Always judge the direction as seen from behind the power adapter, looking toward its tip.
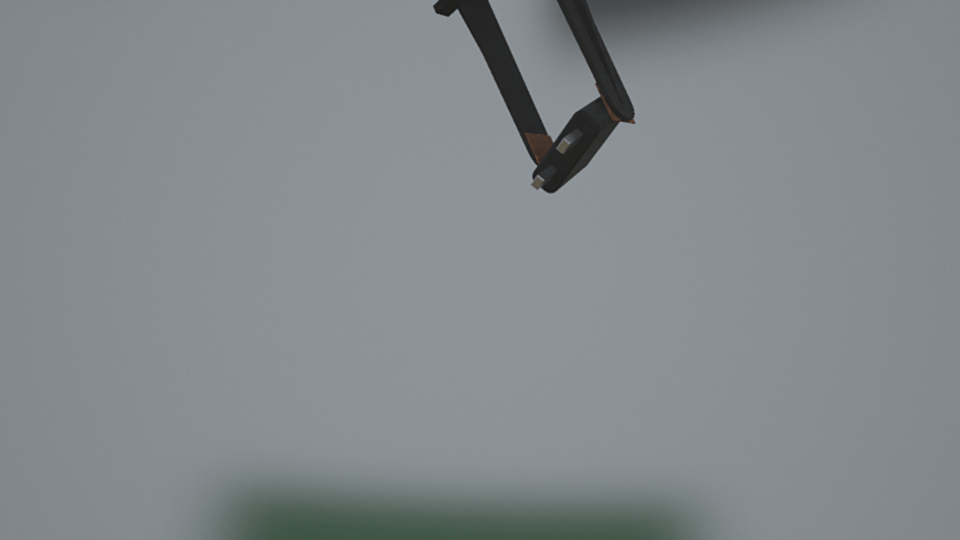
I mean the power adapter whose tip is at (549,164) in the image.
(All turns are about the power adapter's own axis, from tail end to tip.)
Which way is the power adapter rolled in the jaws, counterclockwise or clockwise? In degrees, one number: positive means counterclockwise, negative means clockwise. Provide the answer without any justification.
-19
